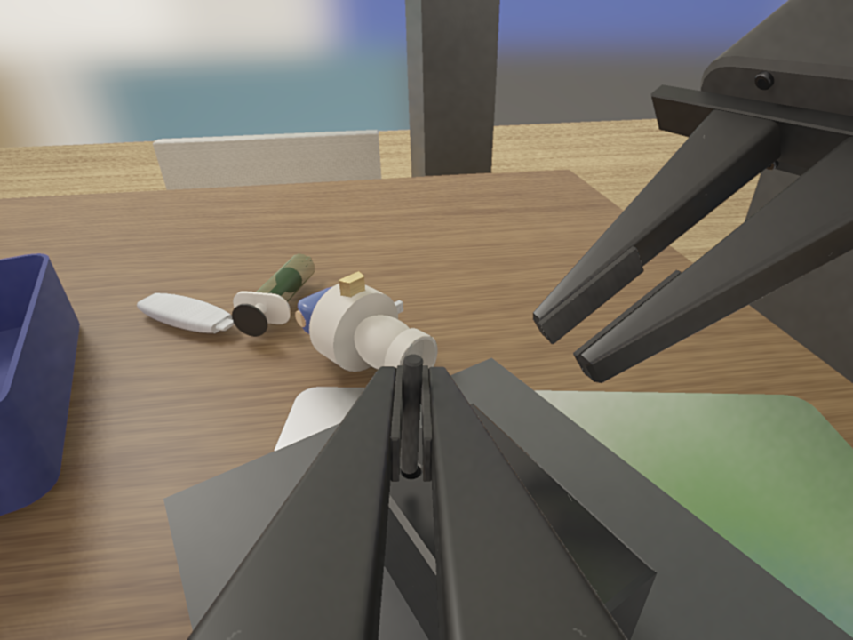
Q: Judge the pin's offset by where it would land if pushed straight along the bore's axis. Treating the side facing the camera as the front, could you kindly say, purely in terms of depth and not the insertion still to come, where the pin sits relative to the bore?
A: In front of it

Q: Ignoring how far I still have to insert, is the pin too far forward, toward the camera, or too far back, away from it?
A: It's too far forward.

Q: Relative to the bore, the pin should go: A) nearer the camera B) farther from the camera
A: B

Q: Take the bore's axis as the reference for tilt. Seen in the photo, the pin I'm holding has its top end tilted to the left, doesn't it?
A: No

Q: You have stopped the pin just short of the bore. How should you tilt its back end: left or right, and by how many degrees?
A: Left, 4°

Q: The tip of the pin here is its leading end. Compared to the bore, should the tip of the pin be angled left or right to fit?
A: Right.

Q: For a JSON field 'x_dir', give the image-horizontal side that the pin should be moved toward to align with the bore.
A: right

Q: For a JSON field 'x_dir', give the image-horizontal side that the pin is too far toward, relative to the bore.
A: left

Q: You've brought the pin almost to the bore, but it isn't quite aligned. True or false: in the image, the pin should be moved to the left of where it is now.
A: False
